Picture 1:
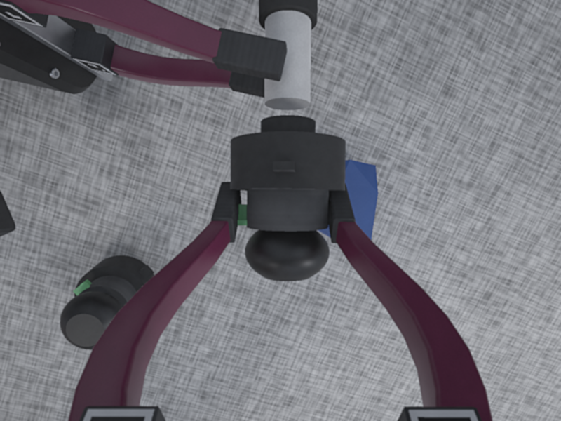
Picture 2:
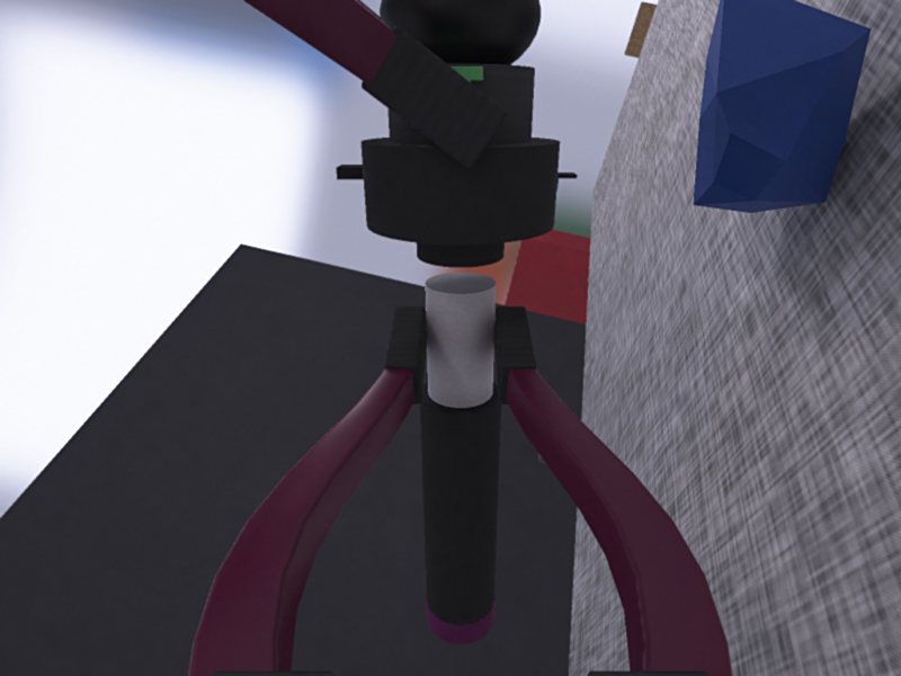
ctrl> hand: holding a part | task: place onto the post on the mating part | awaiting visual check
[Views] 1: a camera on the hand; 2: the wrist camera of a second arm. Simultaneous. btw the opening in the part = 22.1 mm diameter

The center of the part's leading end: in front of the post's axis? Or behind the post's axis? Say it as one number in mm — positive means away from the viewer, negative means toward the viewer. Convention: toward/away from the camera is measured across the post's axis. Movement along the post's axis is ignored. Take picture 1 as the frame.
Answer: 0.0
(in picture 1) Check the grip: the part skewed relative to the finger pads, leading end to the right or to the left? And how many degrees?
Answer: 0°
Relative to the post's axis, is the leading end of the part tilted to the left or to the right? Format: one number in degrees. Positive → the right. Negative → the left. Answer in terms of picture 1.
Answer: 0
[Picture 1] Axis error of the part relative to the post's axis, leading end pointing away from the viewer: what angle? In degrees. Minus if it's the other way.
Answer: 0
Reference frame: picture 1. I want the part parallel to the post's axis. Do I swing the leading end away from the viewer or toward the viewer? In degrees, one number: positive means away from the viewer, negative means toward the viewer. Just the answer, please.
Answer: 0
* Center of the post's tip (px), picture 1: (287, 104)
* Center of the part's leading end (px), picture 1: (288, 121)
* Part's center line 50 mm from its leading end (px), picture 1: (287, 232)
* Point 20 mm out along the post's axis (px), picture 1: (287, 148)
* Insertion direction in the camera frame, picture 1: [0.01, -1.00, -0.03]
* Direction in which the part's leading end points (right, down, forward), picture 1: [0.01, -1.00, -0.03]
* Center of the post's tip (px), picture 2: (460, 282)
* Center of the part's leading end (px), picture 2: (460, 255)
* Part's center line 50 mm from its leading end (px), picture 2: (460, 58)
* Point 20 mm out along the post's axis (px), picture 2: (460, 212)
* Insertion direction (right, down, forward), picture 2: [0.00, 0.92, 0.40]
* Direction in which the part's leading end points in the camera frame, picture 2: [0.00, 0.92, 0.40]
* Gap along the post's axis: 7.8 mm
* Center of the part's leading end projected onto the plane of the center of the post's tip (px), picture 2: (460, 282)
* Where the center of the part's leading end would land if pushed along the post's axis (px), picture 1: (288, 104)
